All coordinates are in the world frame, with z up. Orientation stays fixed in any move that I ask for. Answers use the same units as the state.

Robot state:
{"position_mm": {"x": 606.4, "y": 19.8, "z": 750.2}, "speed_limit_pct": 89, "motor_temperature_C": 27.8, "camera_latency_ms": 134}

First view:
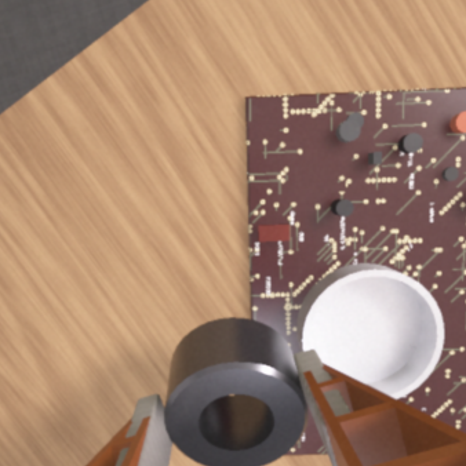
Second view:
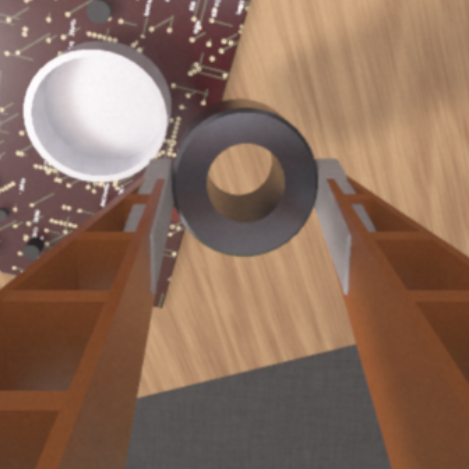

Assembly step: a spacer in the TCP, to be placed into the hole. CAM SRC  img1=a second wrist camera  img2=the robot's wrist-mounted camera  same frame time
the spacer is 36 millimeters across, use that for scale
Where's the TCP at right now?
{"x": 606.4, "y": 19.8, "z": 750.2}

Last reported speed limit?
89%

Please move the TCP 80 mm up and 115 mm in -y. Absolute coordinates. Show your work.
Now at {"x": 606.4, "y": 19.8, "z": 750.2}
Move by {"x": 0.0, "y": -115.0, "z": 80.0}
x: 606.4 + 0.0 = 606.4
y: 19.8 - 115.0 = -95.2
z: 750.2 + 80.0 = 830.2
Answer: {"x": 606.4, "y": -95.2, "z": 830.2}
